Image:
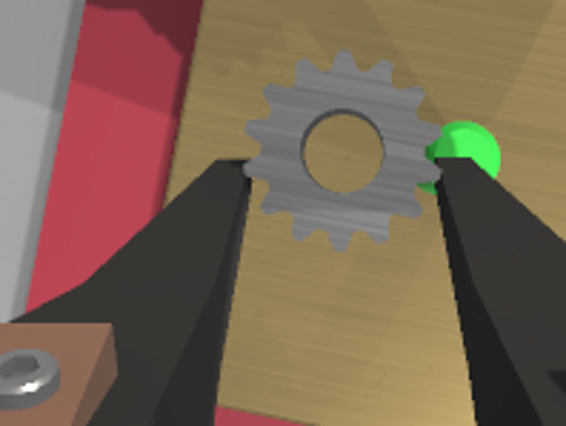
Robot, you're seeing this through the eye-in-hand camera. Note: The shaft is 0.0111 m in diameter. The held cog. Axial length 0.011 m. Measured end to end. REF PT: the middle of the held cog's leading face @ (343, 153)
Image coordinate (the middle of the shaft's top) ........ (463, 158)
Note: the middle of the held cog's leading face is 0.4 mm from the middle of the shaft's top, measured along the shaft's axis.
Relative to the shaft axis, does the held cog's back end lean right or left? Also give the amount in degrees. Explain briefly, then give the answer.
Leading end at (343, 153)
10 mm back along its center line: (342, 150)
If it were straight, that would be at (343, 150)
The difference has a component of 1.4 px left
At about 7.29 px/mm, that's 1.4 / 7.29 = 0.2 mm
Its back end leans asin(0.2 / 10) = 1° that way, so its leading end points right
So: left, 1 degree
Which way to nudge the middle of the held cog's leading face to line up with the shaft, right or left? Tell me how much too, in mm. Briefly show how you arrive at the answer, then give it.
Leading end at (343, 153), shaft at (463, 158)
Gap along the axis ≈ 0.4 mm
Pushed straight on, it lands at (343, 153)
Its miss has a component of 120.1 px left
Scale that way ≈ 6.81 px/mm
Offset = 120.1 / 6.81 = 17.6 mm
So: right, 17.6 mm
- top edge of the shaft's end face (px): (463, 128)
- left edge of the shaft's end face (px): (434, 158)
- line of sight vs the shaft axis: 7 degrees
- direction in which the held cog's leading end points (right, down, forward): [0.09, 0.01, 1.00]
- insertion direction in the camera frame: [0.07, 0.01, 1.00]
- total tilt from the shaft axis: 1 degree
